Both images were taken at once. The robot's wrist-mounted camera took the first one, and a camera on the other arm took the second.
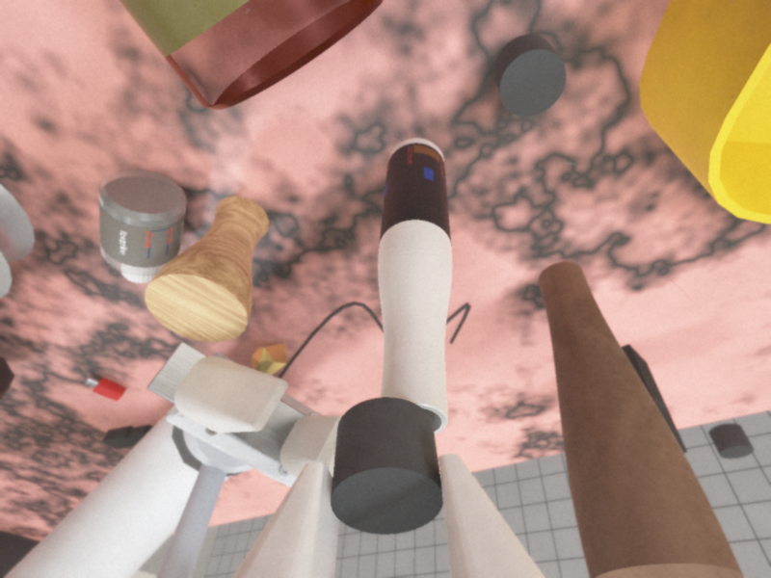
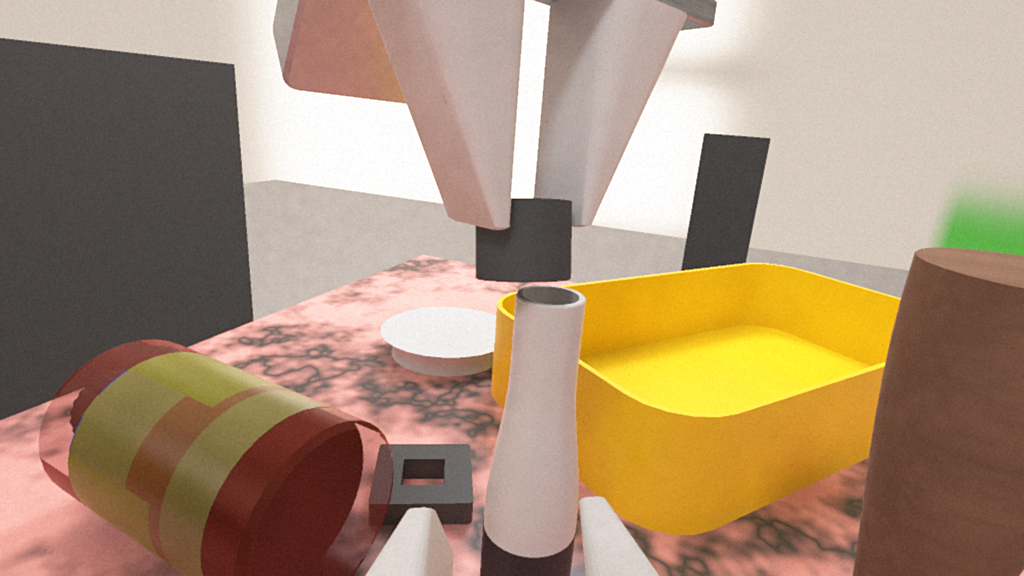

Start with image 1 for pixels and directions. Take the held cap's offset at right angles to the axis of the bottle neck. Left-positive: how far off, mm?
5.9 mm
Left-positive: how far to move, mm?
-5.9 mm
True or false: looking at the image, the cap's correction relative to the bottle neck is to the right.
True
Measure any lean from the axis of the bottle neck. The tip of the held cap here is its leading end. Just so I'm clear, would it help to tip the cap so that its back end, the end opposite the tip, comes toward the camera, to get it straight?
No
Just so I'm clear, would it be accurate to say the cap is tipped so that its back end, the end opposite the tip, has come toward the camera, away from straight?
Yes
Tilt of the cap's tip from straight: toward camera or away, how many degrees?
Away, 13°
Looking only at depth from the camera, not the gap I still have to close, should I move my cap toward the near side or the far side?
Toward the far side.
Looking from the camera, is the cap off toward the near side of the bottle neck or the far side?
Near side
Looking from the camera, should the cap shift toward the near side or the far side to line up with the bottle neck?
Far side
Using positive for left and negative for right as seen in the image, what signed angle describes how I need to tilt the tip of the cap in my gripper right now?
-4°
